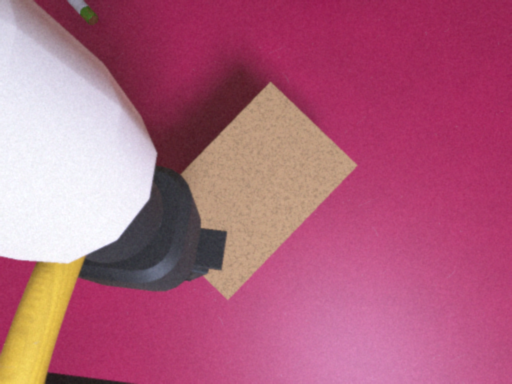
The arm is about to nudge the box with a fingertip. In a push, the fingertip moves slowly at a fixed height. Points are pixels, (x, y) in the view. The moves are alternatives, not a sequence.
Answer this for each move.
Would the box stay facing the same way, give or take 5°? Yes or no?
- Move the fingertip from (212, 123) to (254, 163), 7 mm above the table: No
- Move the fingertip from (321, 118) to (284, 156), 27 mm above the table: Yes
